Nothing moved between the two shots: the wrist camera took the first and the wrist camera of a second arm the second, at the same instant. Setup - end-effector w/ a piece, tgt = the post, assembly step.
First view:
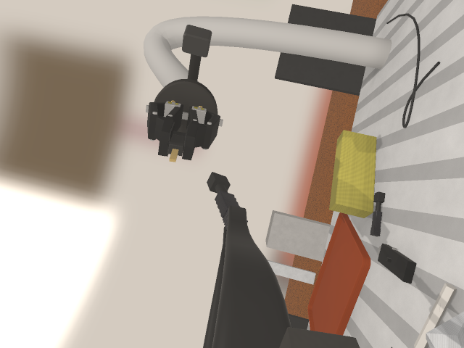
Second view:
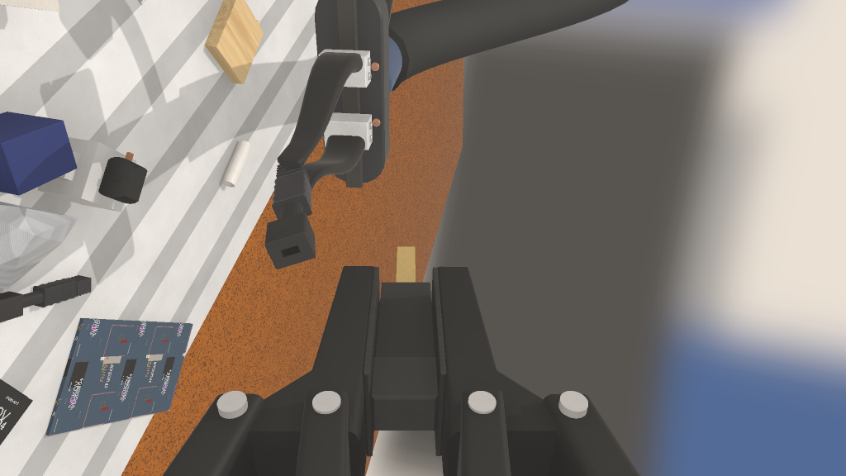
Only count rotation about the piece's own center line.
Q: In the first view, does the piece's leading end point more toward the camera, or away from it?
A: Away

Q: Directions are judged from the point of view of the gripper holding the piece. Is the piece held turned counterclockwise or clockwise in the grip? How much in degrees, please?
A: Clockwise, 15 degrees

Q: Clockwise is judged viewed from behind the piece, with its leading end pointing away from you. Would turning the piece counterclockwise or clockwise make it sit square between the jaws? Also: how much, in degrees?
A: Counterclockwise, 15 degrees

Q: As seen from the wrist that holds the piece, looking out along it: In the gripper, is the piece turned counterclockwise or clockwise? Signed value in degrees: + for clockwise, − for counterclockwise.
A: 15

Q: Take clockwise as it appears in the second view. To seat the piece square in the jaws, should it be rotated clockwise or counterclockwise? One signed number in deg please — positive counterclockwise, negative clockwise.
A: -15
